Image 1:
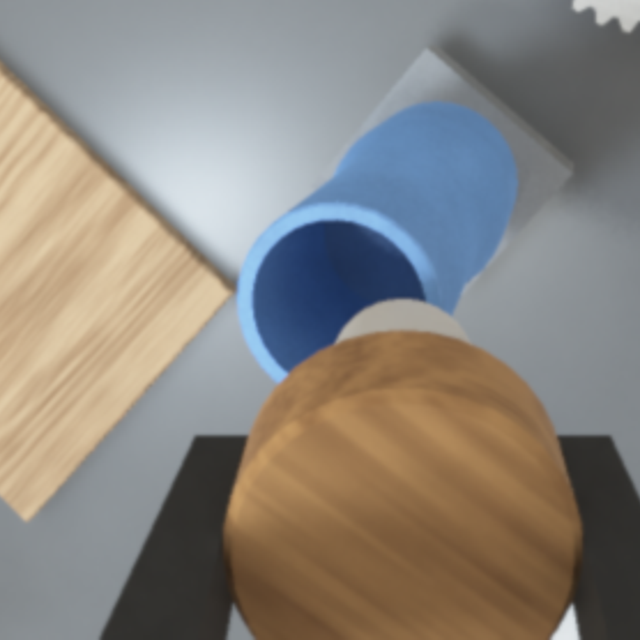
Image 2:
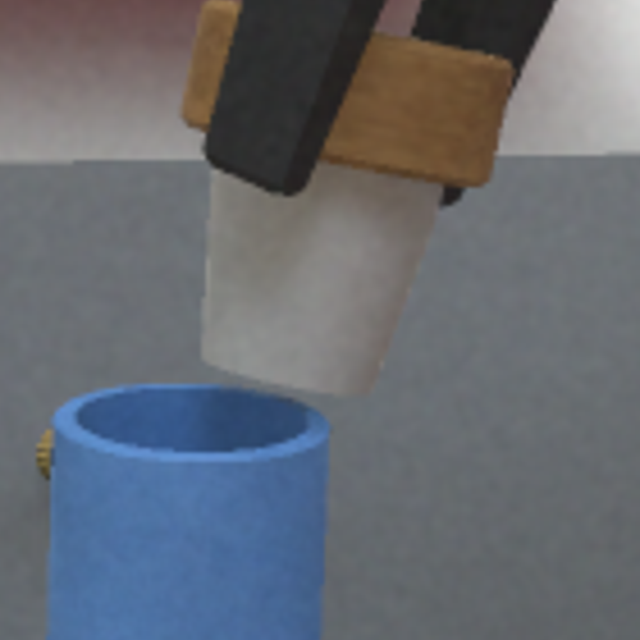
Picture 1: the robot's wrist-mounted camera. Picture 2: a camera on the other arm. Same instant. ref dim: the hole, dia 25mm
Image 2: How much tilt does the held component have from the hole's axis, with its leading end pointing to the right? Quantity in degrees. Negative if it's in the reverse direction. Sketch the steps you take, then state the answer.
Leading end at x=286, y=374
30 mm back along its center line: x=344, y=103
If it were straight, that would be at x=297, y=101
The difference has a component of 47.0 px to the right
At about 9.34 px/mm, that's 47.0 / 9.34 = 5.0 mm
Its tail end leans asin(5.0 / 30) = 10° that way, so its leading end points to the left
Answer: -10
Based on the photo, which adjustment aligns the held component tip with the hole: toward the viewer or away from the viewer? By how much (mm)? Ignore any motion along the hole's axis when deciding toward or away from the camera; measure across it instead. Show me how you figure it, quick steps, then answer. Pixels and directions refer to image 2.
Image 2: leading end at x=286, y=374, hole at x=192, y=418
Image 1: leading end at x=402, y=365, hole at x=337, y=307
Let g be the gap along the axis, d the offset away from image 2's camera, and s the offset to the right in image 2
s ≈ 10.0 mm
In image 2 it looks 5.1 mm out along the axis: 0.96 g + 0.27 d = 5.1
In image 1 it looks 0.5 mm out along the axis: 0.41 g - 0.83 d + 0.39 s = 0.5
Solving: g = 3.7 mm, d = 5.9 mm
Answer: toward, 5.9 mm
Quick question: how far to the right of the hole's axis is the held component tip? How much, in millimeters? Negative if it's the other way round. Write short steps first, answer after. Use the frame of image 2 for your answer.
Leading end at x=286, y=374, hole at x=192, y=418
Gap along the axis ≈ 3.7 mm
Pushed straight in, it lands at x=285, y=407
Its miss has a component of 92.7 px to the right
Scale that way ≈ 9.31 px/mm
Offset = 92.7 / 9.31 = 10.0 mm
Answer: 10.0
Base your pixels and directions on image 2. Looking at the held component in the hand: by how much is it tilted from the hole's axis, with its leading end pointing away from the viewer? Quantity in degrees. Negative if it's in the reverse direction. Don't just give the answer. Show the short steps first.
If it were straight, the held component would be seen about 75° from end-on
It's seen about 83° from end-on
Its tail end leans 83 - 75 = 8° away from the viewer, so its leading end points toward the viewer
Answer: -8
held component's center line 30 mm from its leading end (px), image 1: x=402, y=506
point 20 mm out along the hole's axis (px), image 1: x=293, y=363
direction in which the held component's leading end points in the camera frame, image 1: [0.00, -0.20, 0.98]
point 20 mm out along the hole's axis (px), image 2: x=198, y=235
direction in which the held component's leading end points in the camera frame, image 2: [-0.21, 0.98, 0.05]
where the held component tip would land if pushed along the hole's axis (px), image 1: x=408, y=355
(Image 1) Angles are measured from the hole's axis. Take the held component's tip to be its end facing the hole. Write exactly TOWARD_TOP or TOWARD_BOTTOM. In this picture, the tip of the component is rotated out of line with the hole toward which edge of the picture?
TOWARD_TOP
